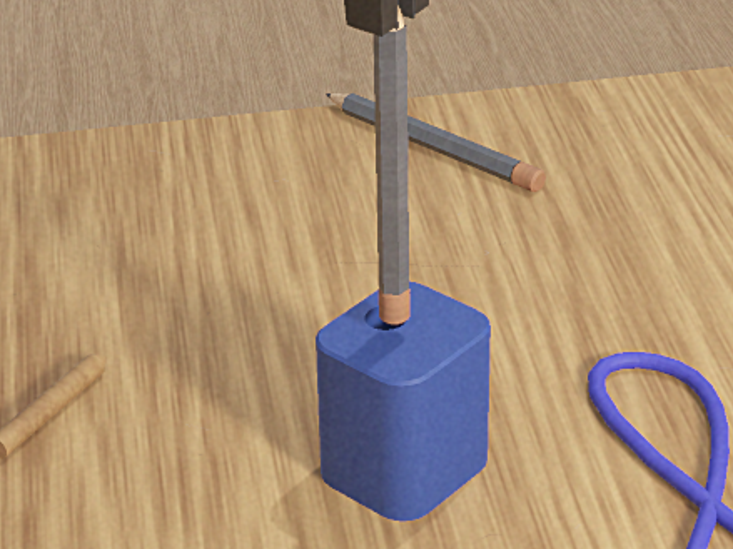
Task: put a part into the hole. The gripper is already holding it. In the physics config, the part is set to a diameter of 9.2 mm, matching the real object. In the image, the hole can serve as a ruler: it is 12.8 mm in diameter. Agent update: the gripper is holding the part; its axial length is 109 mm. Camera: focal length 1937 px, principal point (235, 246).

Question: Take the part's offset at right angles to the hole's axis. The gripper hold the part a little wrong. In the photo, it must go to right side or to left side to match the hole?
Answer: Left side
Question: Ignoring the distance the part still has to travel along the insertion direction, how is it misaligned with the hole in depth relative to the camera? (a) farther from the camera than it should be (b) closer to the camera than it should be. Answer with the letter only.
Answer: b
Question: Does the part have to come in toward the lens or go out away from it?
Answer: out
